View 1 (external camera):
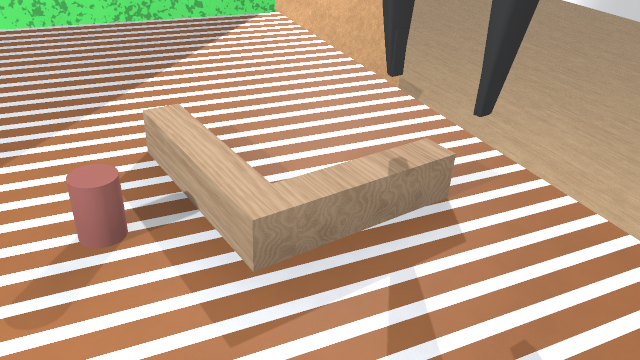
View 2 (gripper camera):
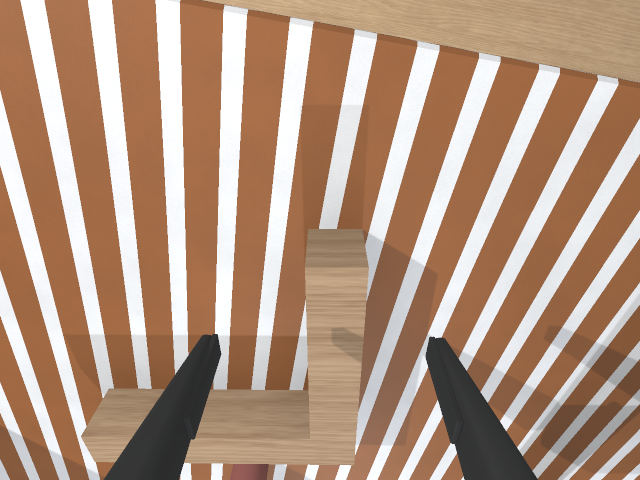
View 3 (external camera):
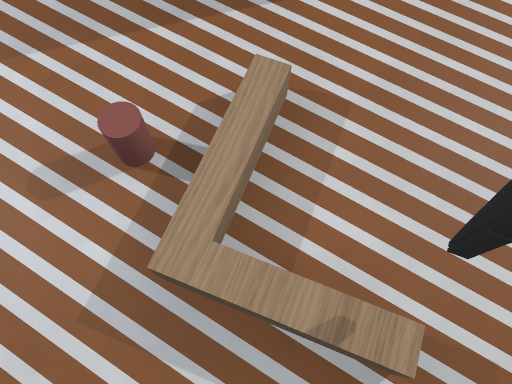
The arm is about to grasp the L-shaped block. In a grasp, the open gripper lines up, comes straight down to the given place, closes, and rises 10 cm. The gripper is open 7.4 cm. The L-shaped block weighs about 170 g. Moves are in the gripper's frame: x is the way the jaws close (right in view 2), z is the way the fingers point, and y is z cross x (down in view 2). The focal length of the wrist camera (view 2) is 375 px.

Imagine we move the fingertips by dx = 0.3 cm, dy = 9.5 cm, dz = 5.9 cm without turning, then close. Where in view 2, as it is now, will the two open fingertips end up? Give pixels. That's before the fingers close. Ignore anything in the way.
(268, 383) and (387, 385)

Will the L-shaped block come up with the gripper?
Yes
